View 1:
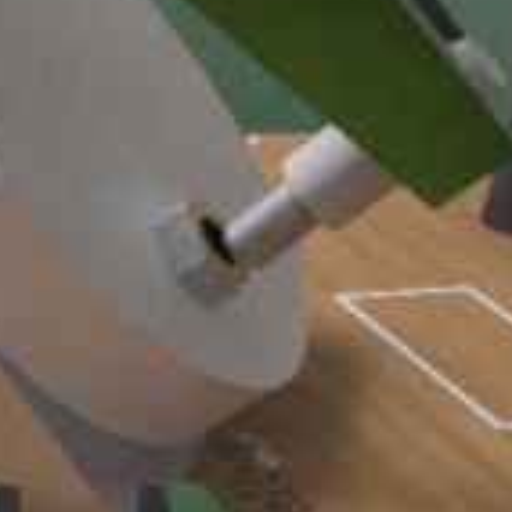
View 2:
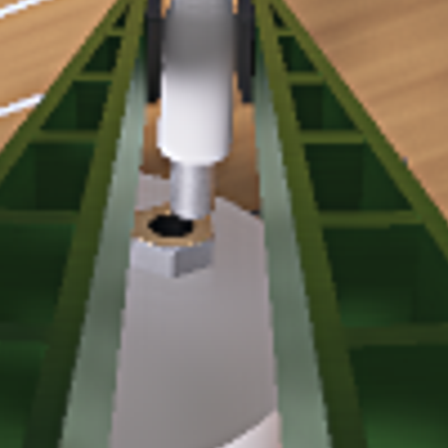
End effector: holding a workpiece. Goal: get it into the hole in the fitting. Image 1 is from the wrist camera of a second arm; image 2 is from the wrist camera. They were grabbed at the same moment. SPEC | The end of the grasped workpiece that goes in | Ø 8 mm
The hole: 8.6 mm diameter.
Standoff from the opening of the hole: 3 mm
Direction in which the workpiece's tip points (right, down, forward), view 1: [-0.68, 0.54, 0.49]
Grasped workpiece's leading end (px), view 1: [238, 251]
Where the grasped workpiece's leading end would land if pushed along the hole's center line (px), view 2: [191, 223]
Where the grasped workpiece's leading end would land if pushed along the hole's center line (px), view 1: [224, 261]
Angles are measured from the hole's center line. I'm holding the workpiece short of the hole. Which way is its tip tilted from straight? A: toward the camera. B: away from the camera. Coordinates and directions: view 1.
B
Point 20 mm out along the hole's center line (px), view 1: [330, 167]
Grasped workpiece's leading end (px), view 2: [192, 211]
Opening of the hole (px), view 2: [171, 225]
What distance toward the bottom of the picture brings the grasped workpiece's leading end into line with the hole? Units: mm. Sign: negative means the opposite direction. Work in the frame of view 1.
-3
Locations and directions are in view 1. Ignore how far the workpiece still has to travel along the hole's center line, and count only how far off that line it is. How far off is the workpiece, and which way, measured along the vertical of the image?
3 mm toward the bottom
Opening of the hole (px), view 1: [218, 241]
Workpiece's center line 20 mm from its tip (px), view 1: [345, 169]
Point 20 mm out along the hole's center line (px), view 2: [176, 126]
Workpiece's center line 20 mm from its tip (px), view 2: [196, 115]
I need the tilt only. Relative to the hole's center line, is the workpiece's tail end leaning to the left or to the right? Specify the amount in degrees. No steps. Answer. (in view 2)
0.3 deg left
